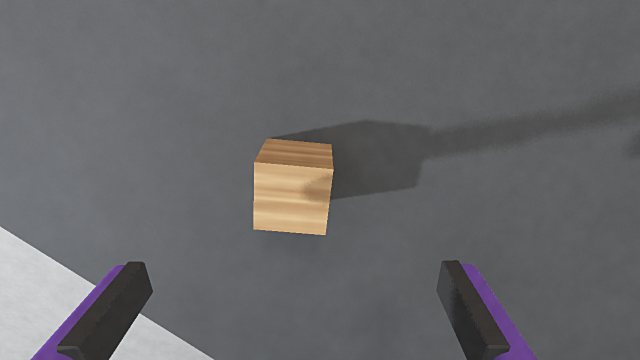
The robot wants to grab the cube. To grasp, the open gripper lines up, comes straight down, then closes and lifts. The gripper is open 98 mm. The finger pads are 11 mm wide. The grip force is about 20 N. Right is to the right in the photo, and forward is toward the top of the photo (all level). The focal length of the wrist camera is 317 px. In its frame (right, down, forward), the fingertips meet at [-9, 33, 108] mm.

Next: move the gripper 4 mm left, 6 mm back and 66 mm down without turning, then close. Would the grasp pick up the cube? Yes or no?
Yes
